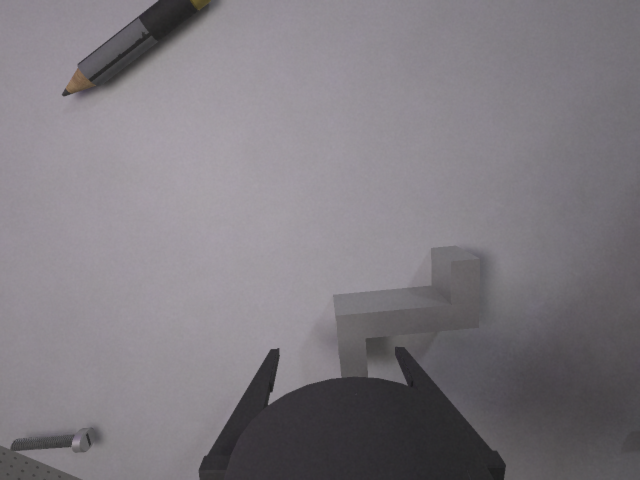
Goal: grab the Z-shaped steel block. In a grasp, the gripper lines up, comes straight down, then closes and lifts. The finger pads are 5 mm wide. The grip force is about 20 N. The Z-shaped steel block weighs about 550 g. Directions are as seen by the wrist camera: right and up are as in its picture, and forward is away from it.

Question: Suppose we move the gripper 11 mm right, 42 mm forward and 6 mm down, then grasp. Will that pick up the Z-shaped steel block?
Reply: Yes

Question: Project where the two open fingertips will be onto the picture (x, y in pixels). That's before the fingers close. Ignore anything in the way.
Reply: [304, 339] and [396, 337]

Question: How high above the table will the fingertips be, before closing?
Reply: 7 mm

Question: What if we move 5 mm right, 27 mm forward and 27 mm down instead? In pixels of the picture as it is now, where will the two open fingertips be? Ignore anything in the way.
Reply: [293, 378] and [393, 377]

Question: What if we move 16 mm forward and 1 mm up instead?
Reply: [282, 340] and [388, 338]

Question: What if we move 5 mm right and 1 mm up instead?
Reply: [288, 351] and [403, 349]

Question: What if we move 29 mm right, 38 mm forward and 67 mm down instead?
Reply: [330, 432] and [424, 430]

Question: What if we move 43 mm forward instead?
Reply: [287, 329] and [379, 327]

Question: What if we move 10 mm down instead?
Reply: [279, 369] and [394, 368]

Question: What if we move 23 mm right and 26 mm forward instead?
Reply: [321, 337] and [421, 335]
